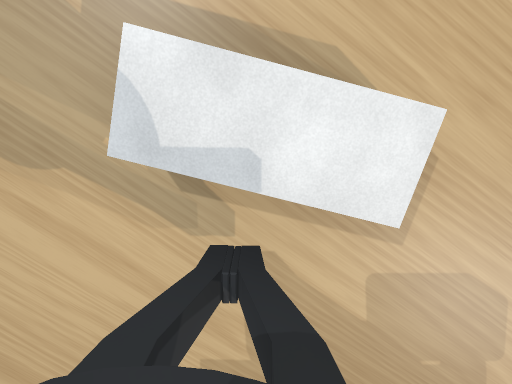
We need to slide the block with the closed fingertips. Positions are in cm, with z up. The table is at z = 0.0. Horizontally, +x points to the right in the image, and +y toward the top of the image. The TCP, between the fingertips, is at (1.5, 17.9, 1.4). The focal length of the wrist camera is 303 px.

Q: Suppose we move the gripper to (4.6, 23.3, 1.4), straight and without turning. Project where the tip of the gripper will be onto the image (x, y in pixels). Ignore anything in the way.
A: (320, 117)

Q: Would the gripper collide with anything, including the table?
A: Yes

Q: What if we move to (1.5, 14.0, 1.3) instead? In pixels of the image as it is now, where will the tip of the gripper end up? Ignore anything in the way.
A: (236, 338)
